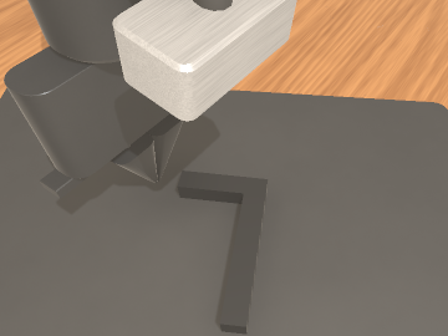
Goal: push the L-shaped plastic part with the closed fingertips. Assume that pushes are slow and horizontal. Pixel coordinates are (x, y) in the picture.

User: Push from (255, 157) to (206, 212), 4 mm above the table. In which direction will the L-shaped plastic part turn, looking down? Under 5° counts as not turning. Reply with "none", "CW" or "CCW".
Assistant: CCW
